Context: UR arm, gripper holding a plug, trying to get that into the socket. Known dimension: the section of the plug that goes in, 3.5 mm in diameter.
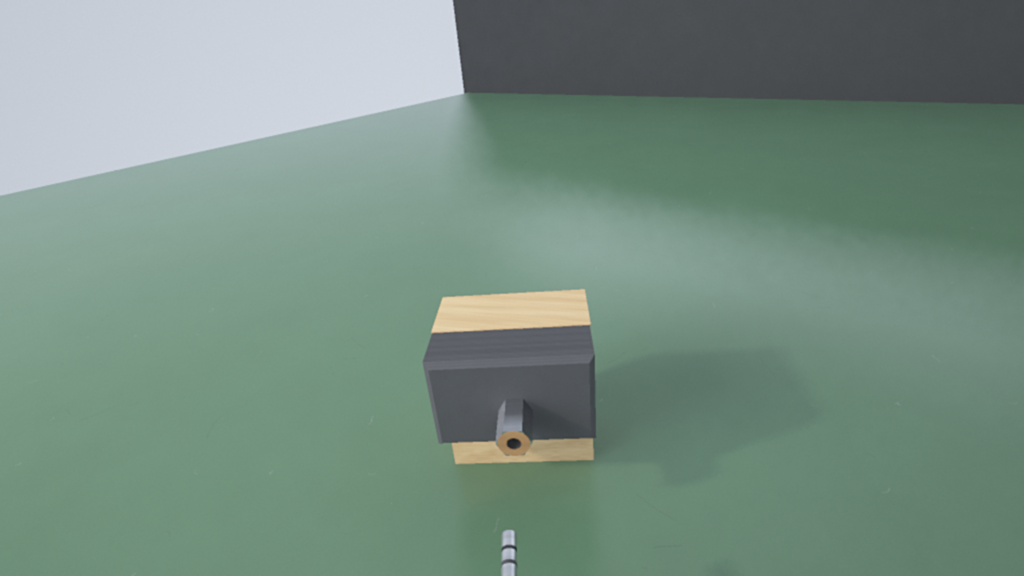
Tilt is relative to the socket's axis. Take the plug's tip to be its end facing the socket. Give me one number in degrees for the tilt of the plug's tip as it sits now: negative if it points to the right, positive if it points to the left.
+3°

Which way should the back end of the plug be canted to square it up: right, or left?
It should be canted left.

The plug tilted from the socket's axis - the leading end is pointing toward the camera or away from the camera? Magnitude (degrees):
0°
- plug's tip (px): (509, 533)
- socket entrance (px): (513, 443)
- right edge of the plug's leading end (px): (514, 533)
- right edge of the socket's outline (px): (521, 444)
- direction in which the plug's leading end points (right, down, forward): [0.00, -0.45, 0.89]
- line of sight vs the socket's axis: 44°
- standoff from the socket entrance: 28 mm
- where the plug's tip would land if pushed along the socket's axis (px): (514, 445)
